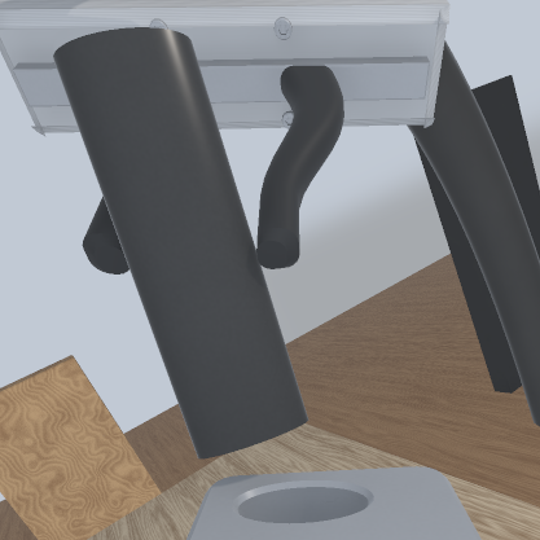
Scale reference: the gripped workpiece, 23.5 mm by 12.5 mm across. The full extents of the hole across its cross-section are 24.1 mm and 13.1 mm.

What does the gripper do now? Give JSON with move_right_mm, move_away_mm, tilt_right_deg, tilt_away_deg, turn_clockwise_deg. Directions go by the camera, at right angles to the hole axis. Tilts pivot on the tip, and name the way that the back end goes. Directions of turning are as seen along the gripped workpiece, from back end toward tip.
{"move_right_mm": 8.2, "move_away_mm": -14.1, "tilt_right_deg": 13, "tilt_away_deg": -10, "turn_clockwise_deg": 18}
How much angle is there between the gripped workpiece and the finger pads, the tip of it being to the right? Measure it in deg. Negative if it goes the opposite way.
+14
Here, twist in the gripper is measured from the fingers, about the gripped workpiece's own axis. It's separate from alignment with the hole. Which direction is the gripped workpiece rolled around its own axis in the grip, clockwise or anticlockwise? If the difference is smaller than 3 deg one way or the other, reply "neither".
Anticlockwise
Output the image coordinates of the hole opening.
(303,500)
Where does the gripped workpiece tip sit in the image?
(254,437)
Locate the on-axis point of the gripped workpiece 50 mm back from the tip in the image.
(170,184)
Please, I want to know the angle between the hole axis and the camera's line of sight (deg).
60 deg
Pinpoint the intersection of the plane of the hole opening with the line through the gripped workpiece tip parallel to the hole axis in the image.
(258,469)
